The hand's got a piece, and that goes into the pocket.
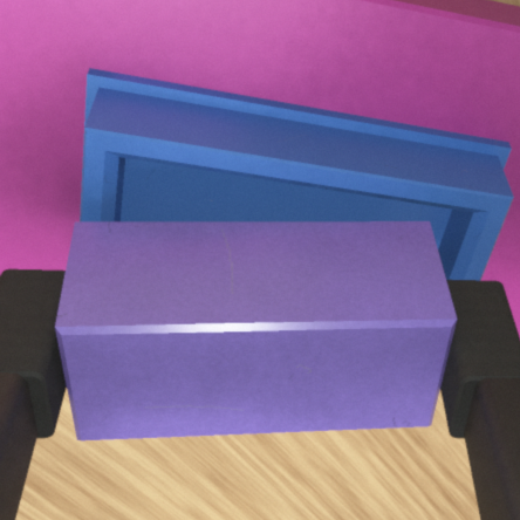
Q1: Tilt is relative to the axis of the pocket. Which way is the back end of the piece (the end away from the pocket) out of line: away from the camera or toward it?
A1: Away from the camera
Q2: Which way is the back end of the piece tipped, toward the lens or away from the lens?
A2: Away from the lens
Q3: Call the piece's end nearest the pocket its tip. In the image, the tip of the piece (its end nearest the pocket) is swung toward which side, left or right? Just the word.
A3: left
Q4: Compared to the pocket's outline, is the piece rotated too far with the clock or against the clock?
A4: against
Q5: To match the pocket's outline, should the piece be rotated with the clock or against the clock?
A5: with
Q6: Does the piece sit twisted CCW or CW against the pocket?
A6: It sits twisted 8° CCW.
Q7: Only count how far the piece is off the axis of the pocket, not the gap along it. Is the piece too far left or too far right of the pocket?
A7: left
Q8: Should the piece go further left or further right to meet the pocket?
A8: right
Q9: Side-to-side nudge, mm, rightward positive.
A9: 5.6 mm
